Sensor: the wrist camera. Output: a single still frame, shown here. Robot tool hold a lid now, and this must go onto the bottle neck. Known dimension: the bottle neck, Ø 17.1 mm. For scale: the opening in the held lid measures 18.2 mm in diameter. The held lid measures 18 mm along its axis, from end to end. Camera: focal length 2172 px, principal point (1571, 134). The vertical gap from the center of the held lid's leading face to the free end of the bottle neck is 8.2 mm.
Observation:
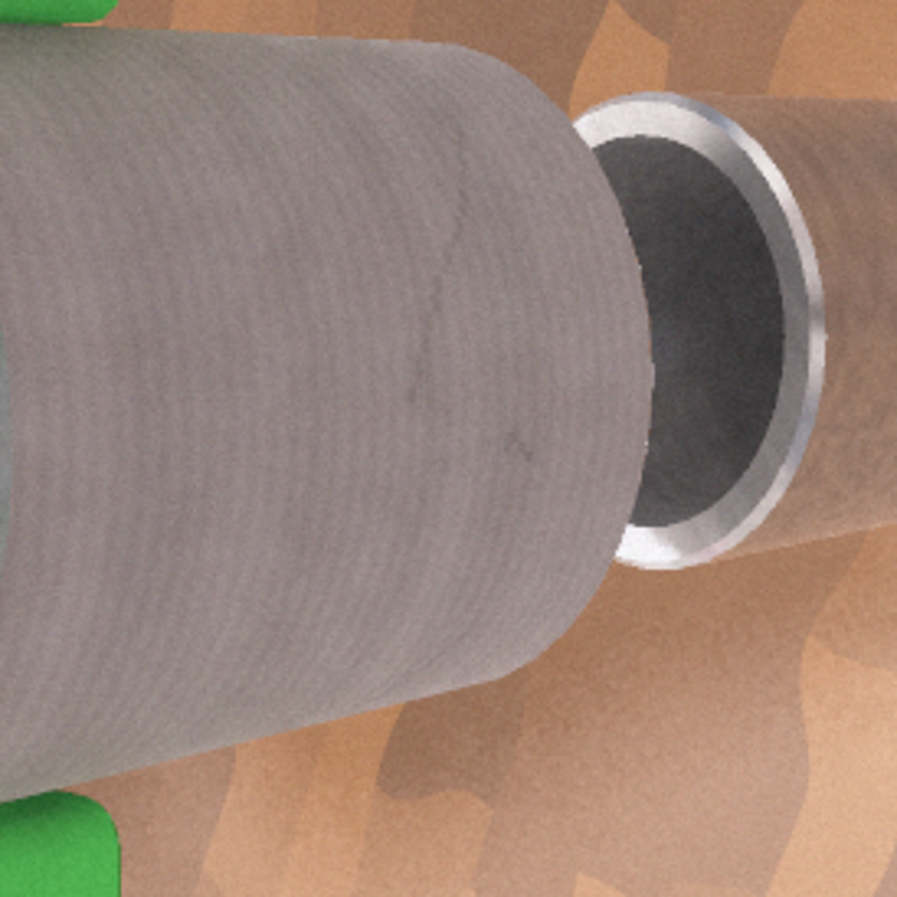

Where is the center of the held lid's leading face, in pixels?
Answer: (431, 363)

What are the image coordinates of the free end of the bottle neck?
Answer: (640, 330)

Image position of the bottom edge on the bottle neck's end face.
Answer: (655, 571)

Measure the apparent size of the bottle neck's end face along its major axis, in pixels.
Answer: 479

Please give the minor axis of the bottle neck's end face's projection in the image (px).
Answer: 338

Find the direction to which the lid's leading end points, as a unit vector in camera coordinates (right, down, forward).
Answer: [0.44, 0.00, 0.90]

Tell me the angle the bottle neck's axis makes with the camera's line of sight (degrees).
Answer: 49

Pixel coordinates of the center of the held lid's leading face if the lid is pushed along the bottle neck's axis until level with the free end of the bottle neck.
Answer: (640, 343)

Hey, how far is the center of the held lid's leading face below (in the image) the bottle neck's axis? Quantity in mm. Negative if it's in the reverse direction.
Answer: 0
